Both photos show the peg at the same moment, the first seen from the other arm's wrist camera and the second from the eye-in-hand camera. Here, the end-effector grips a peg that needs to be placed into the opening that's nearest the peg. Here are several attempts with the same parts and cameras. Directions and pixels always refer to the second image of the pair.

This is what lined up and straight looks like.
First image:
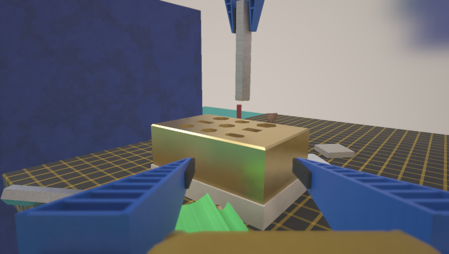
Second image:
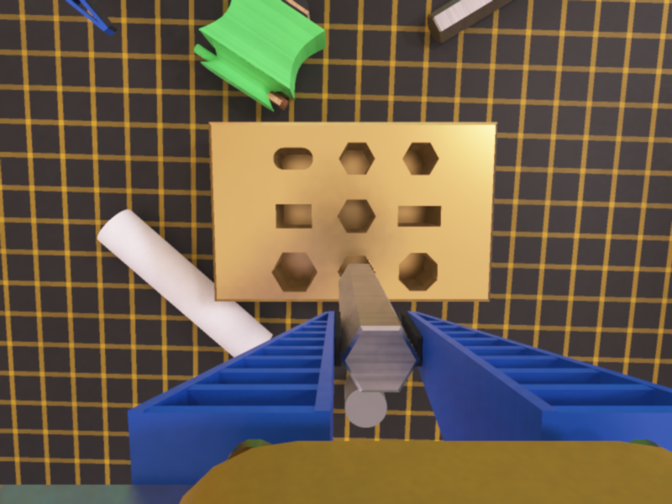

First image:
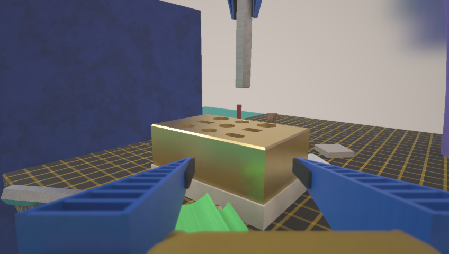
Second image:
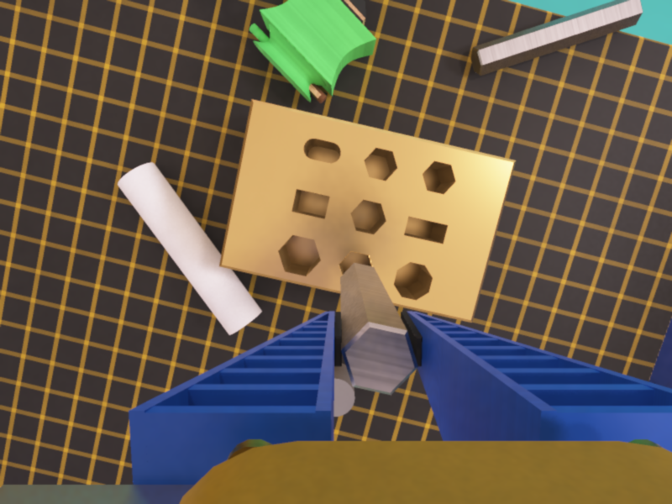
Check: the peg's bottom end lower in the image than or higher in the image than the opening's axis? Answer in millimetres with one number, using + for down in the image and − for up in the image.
0.1
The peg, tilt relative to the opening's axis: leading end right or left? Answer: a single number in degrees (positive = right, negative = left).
0
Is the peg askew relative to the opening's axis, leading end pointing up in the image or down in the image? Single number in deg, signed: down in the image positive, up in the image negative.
0
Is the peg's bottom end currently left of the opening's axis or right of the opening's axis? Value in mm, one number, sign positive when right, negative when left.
0.0
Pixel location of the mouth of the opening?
(356, 268)
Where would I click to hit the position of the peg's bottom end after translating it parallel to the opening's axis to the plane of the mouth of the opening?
(356, 268)

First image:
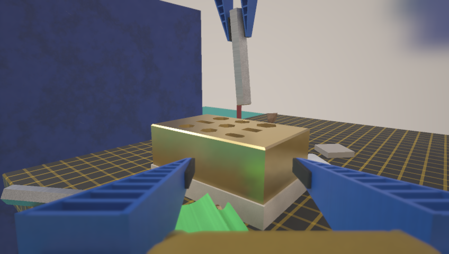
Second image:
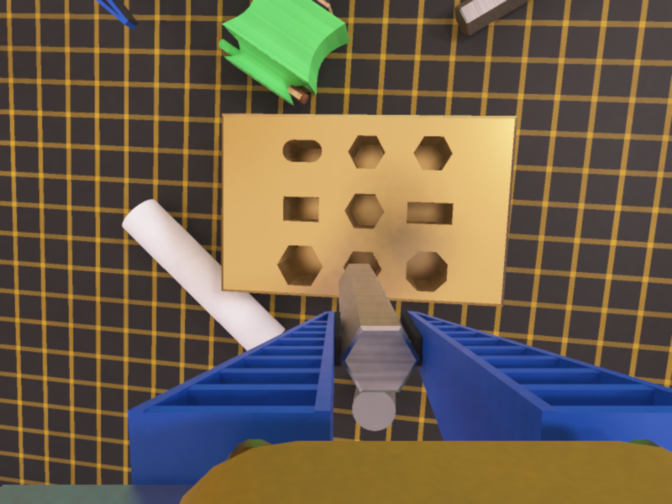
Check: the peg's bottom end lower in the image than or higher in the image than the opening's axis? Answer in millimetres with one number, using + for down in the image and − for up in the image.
2.8
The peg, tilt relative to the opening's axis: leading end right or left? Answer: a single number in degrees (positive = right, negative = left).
-7
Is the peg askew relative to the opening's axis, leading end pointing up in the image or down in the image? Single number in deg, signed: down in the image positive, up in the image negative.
-1
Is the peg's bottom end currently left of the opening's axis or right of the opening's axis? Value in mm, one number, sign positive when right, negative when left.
-0.3
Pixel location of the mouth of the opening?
(362, 268)
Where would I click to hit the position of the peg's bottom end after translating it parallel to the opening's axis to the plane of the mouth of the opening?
(361, 274)
